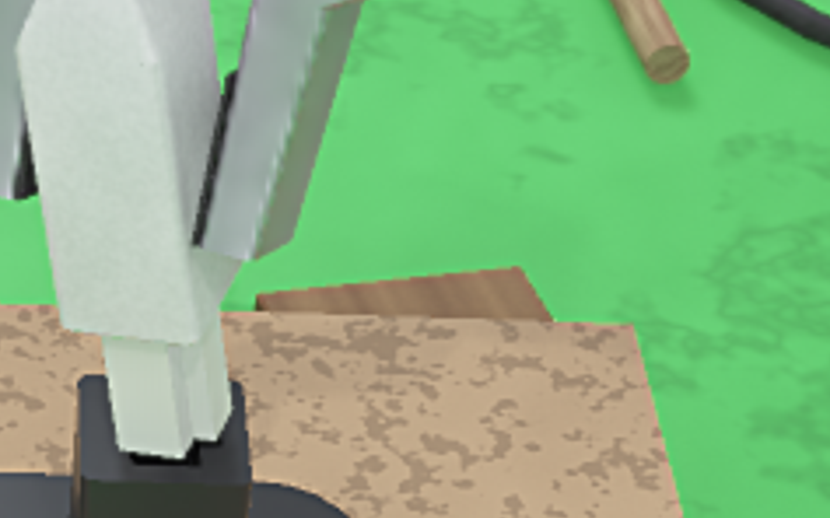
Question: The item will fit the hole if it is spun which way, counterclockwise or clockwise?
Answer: counterclockwise
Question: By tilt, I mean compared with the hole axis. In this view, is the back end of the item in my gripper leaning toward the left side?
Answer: Yes
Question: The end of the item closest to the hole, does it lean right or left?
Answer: It leans right.
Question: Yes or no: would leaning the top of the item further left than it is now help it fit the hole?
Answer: no
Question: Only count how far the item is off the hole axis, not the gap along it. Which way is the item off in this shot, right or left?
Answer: It's off to the right.
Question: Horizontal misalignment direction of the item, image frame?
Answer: right
